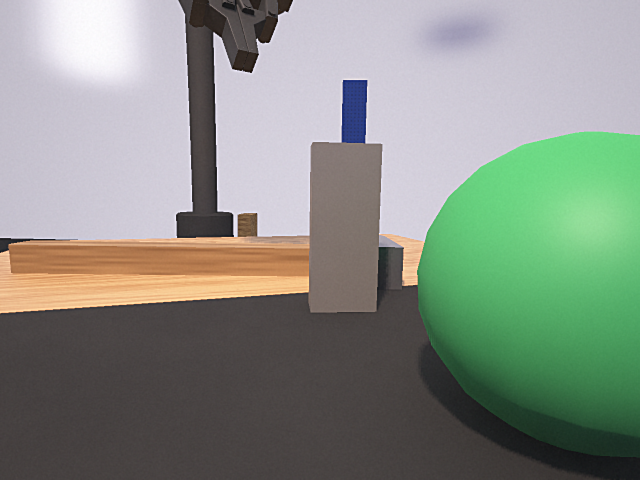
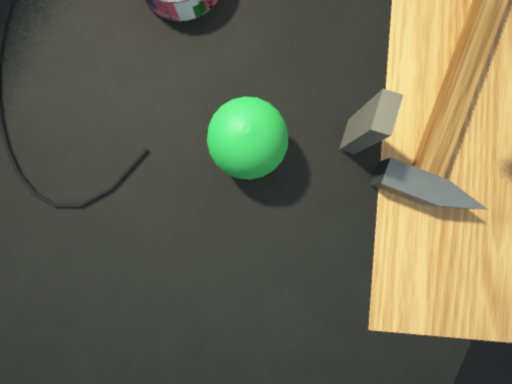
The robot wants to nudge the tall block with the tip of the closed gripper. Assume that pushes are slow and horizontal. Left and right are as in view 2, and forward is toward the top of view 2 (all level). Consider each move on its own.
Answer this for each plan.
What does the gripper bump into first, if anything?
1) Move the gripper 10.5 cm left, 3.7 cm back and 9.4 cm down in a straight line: The tall block
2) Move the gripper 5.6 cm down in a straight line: Nothing
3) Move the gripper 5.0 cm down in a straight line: Nothing
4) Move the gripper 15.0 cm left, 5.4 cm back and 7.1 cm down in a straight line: The ball
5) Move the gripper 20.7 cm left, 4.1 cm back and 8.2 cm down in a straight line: The ball
